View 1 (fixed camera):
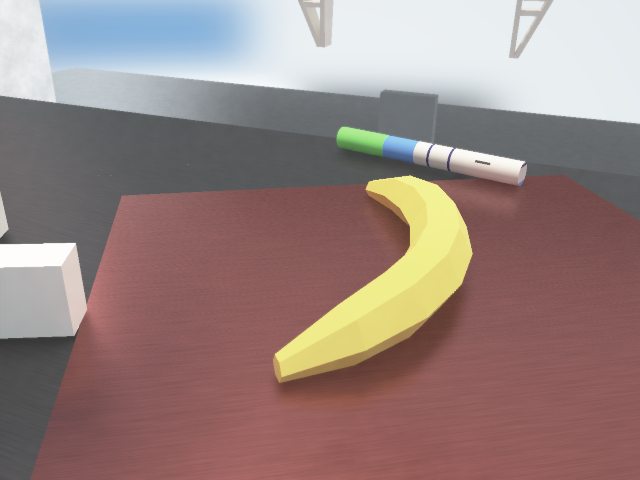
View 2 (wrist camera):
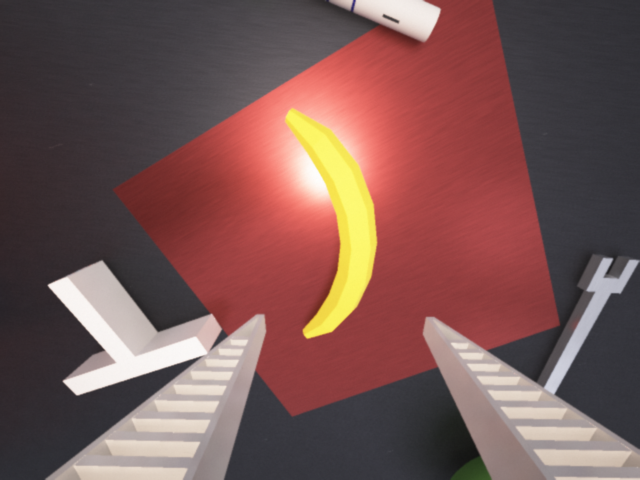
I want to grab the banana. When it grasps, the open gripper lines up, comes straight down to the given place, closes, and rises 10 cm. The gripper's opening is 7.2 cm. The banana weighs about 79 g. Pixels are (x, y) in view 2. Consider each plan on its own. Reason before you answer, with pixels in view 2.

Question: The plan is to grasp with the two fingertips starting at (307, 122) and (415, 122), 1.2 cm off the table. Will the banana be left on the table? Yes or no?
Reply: Way in: a finger hits the banana at (307, 129).
Answer: Yes

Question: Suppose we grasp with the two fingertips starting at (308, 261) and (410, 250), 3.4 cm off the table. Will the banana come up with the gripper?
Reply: Way in: clear.
Between the pads: nothing. They close 1.0 cm short of it.
Answer: No
